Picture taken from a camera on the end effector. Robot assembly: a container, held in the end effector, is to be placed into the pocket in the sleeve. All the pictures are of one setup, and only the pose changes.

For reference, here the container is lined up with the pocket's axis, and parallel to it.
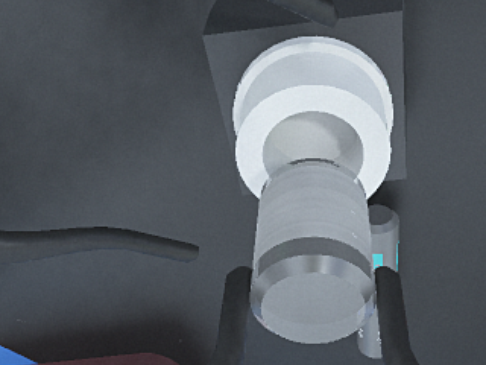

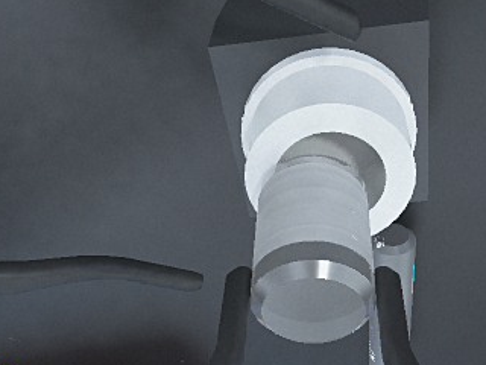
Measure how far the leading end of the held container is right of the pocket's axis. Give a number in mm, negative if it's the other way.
-4
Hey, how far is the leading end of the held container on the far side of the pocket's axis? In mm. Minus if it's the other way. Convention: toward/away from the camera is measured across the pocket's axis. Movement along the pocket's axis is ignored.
+2
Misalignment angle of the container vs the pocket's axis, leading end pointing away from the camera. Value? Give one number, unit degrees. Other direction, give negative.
-4

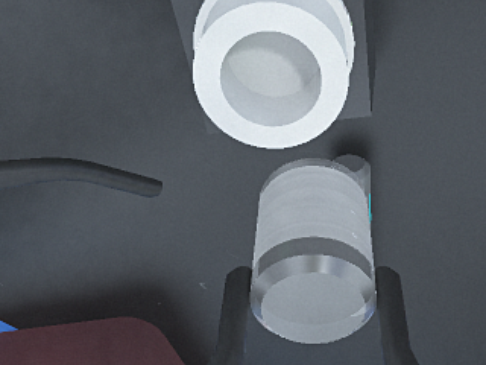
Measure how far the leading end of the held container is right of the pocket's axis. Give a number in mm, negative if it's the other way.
+10
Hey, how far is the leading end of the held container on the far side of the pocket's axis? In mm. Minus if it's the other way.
+12
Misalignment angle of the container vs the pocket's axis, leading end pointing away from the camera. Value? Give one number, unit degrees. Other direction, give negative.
0

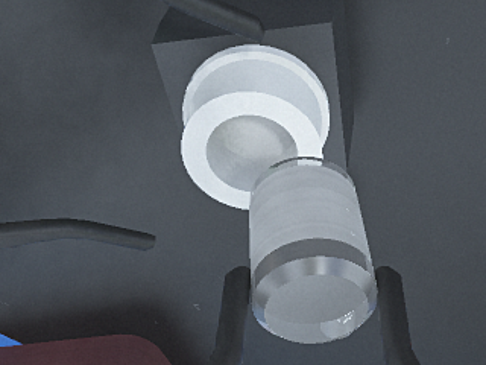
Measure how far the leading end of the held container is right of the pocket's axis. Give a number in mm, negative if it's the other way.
+12
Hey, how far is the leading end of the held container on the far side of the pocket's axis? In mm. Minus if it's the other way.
-10

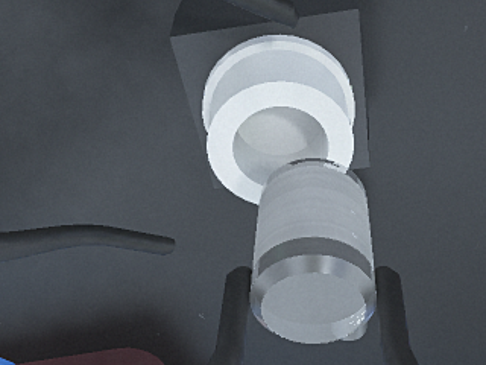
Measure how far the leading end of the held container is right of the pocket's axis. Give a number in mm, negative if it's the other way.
+6
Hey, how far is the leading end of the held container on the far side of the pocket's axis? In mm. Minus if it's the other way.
-3
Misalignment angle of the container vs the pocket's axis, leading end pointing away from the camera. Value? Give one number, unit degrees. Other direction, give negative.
+1

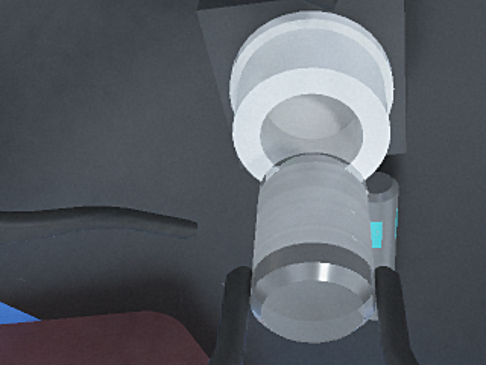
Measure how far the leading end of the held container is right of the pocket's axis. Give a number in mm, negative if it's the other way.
0
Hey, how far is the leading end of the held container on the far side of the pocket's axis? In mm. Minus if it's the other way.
0
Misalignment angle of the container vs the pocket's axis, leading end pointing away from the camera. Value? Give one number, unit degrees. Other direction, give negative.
0

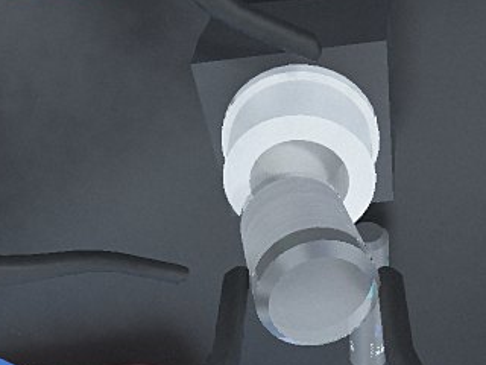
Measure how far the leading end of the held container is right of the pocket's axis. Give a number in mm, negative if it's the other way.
-2
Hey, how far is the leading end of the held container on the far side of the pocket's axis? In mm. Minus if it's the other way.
-1
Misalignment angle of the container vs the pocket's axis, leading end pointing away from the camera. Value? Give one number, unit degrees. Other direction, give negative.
+11

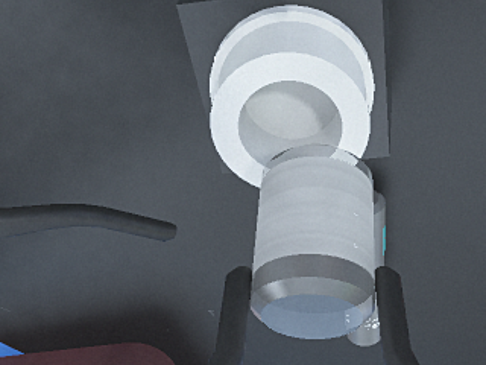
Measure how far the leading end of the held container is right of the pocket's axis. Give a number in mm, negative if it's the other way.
+6
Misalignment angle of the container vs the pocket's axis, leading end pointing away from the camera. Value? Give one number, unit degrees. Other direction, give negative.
-16
